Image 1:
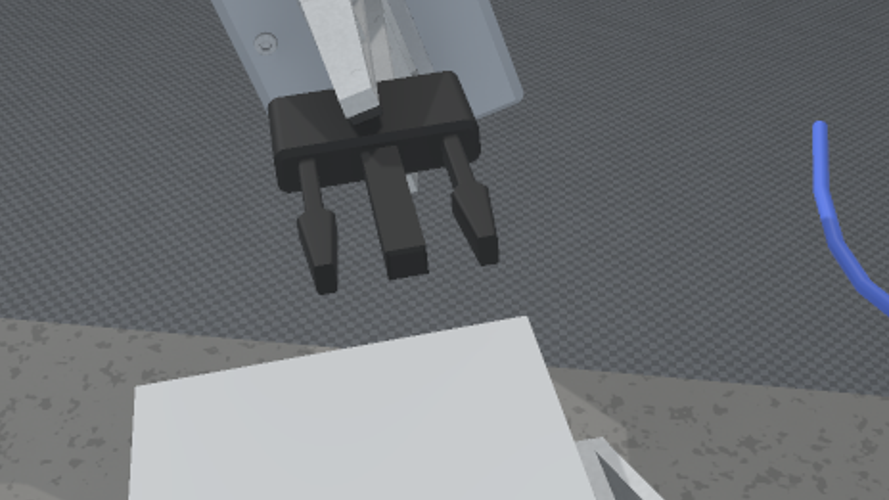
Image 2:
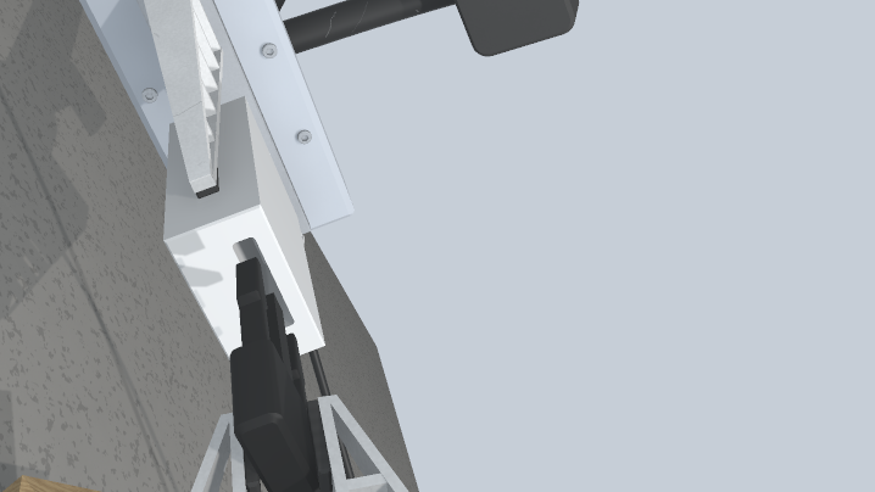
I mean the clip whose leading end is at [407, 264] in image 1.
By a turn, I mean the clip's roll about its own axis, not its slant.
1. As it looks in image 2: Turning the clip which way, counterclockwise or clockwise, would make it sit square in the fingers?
Clockwise
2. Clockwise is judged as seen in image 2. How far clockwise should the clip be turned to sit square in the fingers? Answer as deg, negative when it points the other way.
15
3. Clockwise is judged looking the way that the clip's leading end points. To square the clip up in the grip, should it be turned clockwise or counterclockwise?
Clockwise
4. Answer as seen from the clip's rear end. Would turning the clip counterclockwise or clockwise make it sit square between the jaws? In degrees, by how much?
Clockwise, 15°
